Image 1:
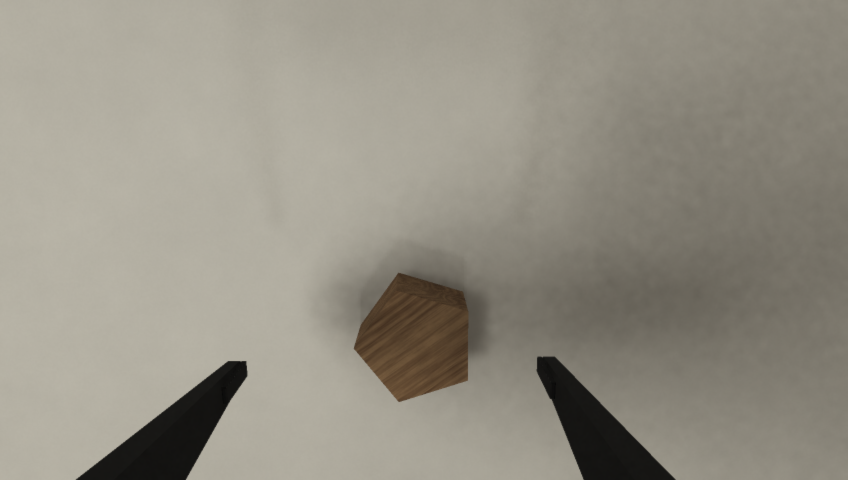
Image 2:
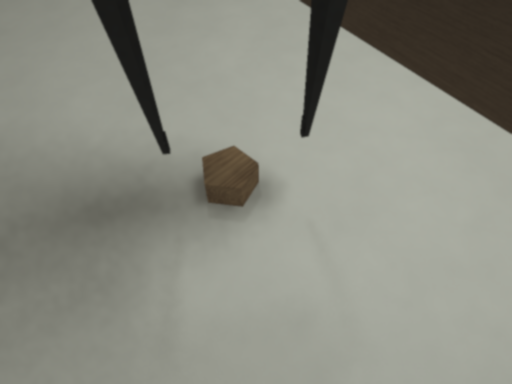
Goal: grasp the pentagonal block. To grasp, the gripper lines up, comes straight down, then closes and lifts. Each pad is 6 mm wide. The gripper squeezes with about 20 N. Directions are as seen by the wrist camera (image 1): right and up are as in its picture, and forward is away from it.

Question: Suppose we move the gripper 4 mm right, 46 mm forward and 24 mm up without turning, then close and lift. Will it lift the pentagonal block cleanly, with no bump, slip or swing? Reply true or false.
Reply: false

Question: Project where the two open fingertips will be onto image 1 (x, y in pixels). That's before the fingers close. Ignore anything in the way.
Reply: (294, 282) and (520, 279)

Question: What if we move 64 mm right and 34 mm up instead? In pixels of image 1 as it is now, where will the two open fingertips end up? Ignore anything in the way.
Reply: (441, 263) and (729, 260)

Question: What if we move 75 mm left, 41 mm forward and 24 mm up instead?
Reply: (101, 284) and (334, 281)
